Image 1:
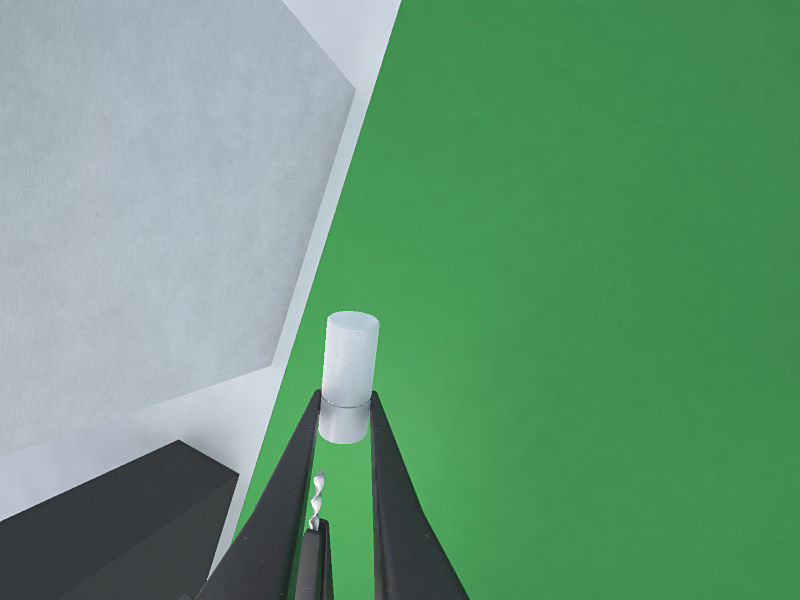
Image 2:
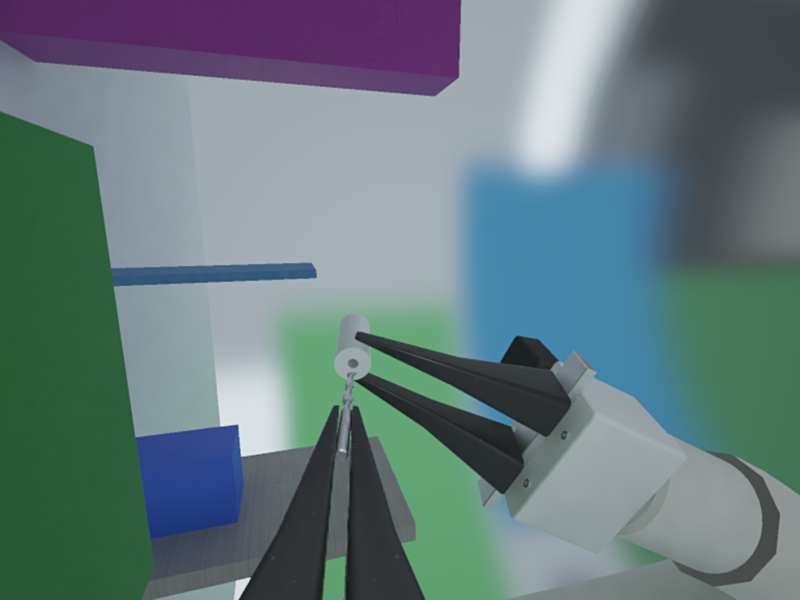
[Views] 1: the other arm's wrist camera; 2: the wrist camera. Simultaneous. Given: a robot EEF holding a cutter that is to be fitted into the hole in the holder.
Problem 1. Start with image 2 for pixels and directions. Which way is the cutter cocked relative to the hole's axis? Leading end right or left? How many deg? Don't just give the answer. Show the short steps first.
Leading end at (351, 373)
50 mm back along its center line: (341, 449)
If it were straight, that would be at (347, 456)
The difference has a component of 6.1 px left
At about 3.22 px/mm, that's 6.1 / 3.22 = 1.9 mm
Its tail end leans asin(1.9 / 50) = 2° that way, so its leading end points right
=> 2 degrees right
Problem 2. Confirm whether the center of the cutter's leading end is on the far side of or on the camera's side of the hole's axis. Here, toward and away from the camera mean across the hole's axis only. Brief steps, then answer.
Image 2: leading end at (351, 373), hole at (352, 364)
Image 1: leading end at (320, 473), hole at (343, 429)
Let g be the gap along the axis, d the offset away from image 2's camera, and s the offset to the right in image 2
s ≈ -0.2 mm
In image 2 it looks 4.2 mm out along the axis: 0.49 g + 0.87 d = 4.2
In image 1 it looks 16.8 mm out along the axis: 0.83 g + 0.19 d + 0.53 s = 16.8
Solving: g = 22.1 mm, d = -7.6 mm
=> camera's side
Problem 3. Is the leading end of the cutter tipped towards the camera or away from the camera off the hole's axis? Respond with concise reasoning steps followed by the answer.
Leading end at (351, 373)
50 mm back along its center line: (341, 449)
If it were straight, that would be at (347, 456)
The difference has a component of 6.4 px towards the camera
At about 2.58 px/mm, that's 6.4 / 2.58 = 2.5 mm
Its tail end leans asin(2.5 / 50) = 3° that way, so its leading end points away from the camera
=> away
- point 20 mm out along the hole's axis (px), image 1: (338, 474)
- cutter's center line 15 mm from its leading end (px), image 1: (316, 502)
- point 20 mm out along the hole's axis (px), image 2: (351, 386)
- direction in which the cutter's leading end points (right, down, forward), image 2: [-0.05, -0.30, 0.95]
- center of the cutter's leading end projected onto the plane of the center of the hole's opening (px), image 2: (352, 349)
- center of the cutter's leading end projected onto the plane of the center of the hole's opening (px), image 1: (324, 423)
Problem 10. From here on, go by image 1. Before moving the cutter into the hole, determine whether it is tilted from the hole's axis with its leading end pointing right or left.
right
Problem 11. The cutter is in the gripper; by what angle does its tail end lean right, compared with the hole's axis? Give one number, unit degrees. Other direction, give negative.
-2
